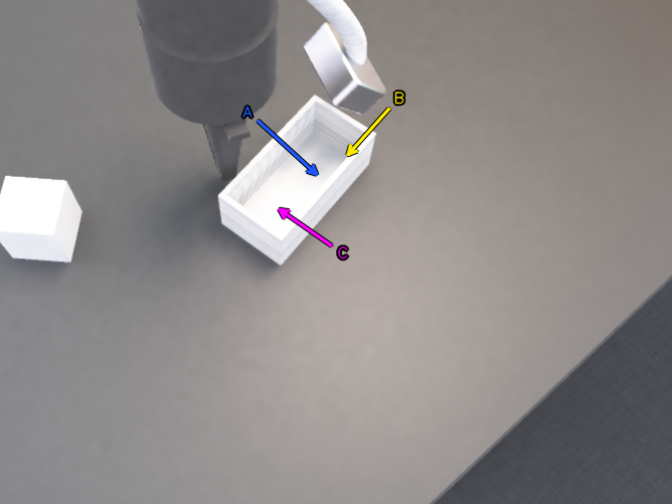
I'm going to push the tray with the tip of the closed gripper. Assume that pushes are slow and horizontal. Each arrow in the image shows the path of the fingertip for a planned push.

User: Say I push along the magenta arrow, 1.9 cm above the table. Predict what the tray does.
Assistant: It slides, and turns clockwise by about 25° (seen from above).
